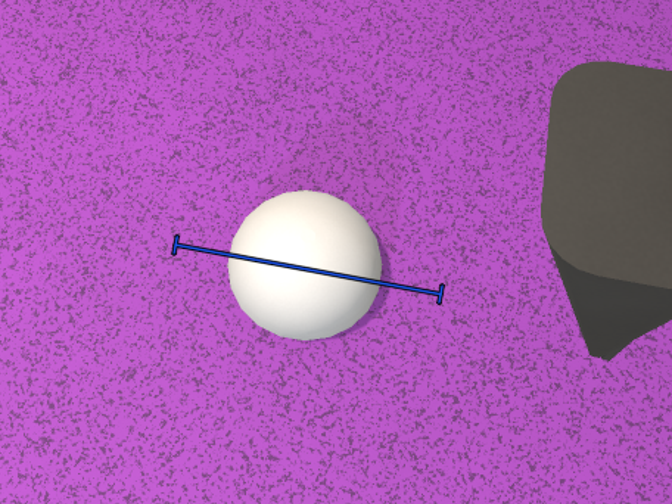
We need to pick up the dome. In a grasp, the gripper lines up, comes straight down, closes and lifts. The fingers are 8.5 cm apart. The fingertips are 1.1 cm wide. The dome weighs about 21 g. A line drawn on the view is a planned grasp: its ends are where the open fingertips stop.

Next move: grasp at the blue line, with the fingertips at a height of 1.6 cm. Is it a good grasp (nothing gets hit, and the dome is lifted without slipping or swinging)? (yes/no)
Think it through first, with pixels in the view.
Open fingertips: (175, 244) and (440, 294)
Way in: clear.
The fingers overlap it by 1.0 cm from their tips.
They meet a corner or a slope.
That's too steep for friction to hold.
Answer: no
